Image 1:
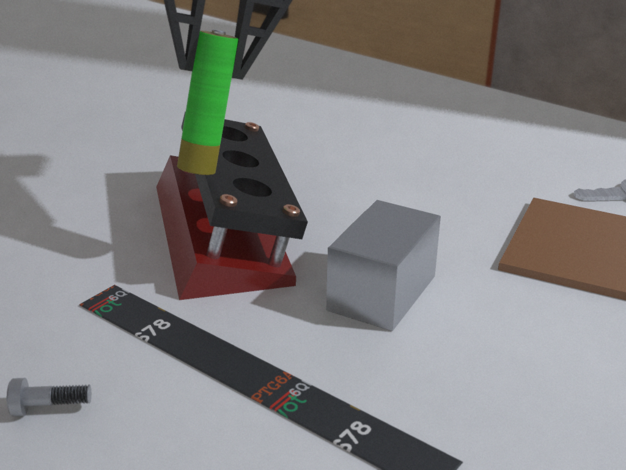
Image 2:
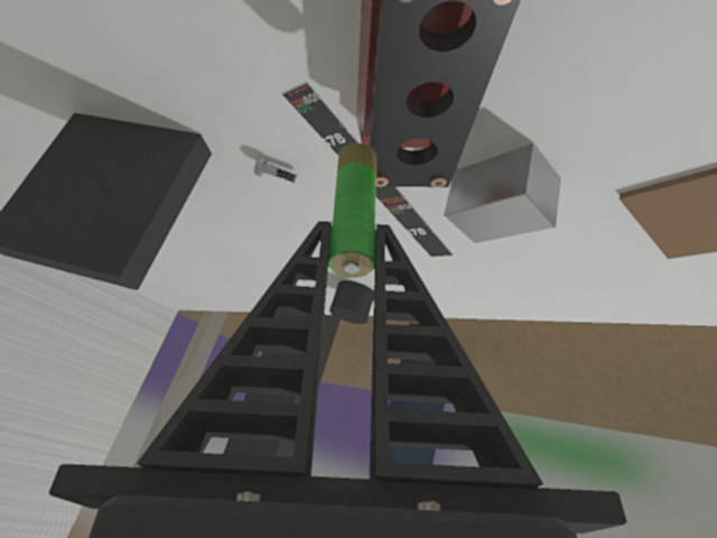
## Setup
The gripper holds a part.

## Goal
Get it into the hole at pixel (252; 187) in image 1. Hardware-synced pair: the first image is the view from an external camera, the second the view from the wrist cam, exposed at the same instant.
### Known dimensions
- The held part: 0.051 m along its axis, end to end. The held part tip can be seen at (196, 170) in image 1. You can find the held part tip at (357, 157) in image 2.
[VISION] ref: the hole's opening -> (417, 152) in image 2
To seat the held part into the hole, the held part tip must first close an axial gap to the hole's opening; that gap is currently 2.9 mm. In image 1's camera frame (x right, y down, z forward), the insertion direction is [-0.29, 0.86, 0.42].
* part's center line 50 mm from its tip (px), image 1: (218, 34)
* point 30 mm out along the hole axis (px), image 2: (422, 221)
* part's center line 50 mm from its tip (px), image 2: (351, 265)
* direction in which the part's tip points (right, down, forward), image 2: [0.04, -0.81, 0.59]
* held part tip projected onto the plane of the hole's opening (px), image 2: (357, 151)
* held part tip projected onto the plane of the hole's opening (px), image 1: (194, 177)

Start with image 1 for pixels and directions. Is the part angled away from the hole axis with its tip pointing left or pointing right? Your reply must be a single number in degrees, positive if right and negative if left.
+5

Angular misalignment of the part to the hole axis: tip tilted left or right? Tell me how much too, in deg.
right, 5°

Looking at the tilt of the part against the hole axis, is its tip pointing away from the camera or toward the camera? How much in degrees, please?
toward, 10°

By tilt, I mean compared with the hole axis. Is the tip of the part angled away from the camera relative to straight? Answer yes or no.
no

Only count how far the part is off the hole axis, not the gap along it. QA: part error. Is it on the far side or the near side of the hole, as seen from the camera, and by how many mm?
Near side, 5.8 mm
